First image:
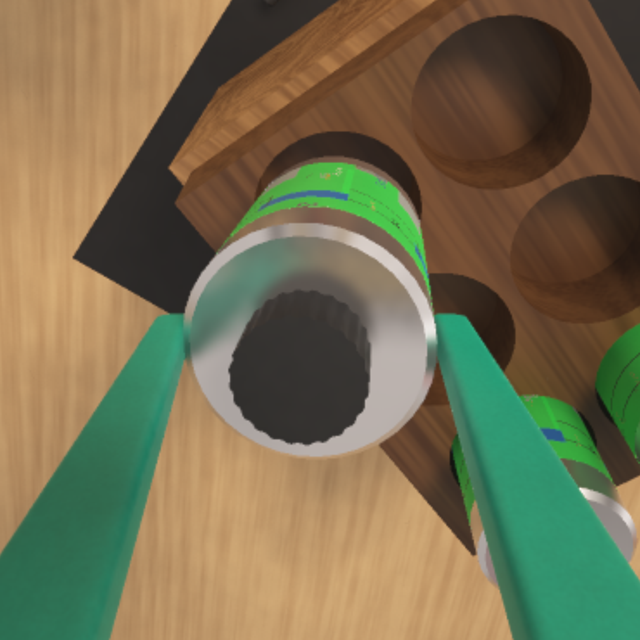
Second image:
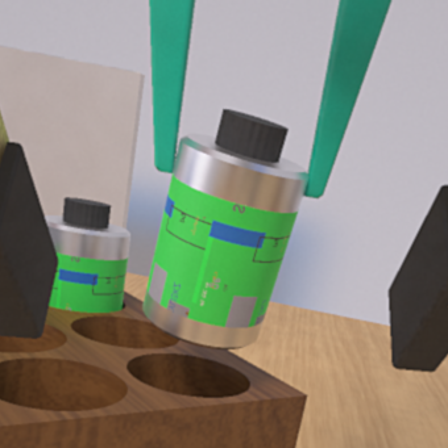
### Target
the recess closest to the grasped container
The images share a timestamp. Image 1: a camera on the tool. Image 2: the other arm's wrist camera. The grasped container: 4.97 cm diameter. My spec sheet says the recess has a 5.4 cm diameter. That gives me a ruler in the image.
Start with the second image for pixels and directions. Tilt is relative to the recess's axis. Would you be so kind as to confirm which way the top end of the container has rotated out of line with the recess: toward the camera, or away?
Toward
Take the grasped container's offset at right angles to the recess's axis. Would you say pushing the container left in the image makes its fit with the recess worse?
No
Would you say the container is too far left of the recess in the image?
No
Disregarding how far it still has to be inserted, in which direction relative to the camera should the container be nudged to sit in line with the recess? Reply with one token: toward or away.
away
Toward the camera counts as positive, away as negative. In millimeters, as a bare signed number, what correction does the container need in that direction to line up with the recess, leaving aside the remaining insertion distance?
-1.2
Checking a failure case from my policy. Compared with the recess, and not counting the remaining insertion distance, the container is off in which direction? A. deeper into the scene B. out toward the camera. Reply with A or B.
B
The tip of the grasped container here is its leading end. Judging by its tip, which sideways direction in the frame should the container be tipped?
Right
